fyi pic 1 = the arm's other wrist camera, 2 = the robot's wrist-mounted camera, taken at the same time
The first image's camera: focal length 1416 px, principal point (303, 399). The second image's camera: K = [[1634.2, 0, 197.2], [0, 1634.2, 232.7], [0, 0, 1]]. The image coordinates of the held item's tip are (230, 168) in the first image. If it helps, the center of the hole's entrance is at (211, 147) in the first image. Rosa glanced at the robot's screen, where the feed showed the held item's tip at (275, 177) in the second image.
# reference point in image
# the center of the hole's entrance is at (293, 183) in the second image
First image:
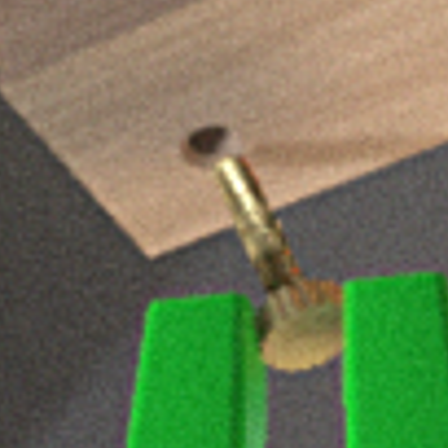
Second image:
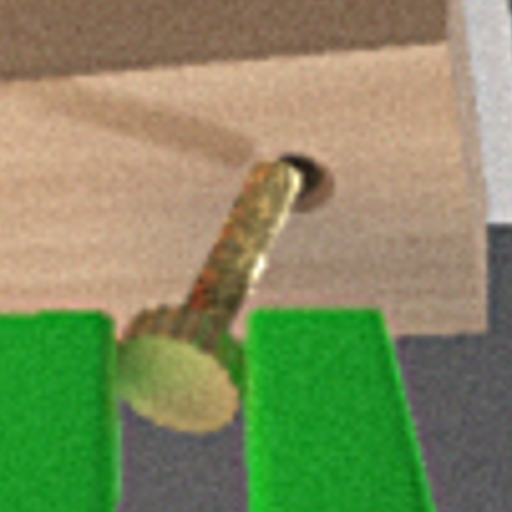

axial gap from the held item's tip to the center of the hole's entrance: 1.6 mm
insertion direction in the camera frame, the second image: [0.14, -0.68, 0.72]
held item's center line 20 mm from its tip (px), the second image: (187, 356)
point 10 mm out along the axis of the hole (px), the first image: (223, 225)
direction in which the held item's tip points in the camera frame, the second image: [0.34, -0.65, 0.68]
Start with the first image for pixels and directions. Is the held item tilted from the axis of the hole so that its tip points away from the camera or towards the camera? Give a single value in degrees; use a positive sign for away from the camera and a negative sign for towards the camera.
+2.0
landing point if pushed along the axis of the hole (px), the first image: (228, 156)
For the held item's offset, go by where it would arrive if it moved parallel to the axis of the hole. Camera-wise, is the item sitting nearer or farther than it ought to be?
farther
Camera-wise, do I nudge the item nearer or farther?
nearer
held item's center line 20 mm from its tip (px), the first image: (299, 315)
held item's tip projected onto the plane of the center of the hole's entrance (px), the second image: (277, 163)
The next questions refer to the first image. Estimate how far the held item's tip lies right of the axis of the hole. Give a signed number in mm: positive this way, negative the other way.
+1.6
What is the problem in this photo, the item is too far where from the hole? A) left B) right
B
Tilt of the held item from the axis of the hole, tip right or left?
left
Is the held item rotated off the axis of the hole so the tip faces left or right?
left
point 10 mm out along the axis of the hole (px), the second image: (281, 270)
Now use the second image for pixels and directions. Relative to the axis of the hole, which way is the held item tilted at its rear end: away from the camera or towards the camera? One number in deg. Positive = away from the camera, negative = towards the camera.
+1.3
